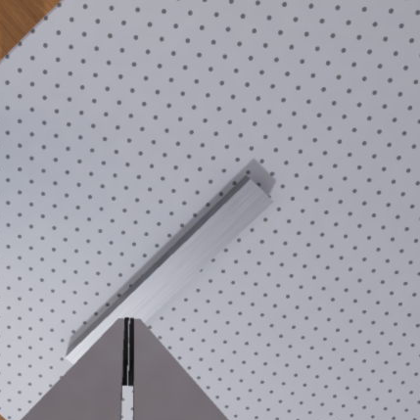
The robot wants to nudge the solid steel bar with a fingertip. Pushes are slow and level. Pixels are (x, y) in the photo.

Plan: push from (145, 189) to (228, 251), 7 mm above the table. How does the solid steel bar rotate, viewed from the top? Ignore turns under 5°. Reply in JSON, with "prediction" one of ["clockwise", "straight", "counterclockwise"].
{"prediction": "clockwise"}
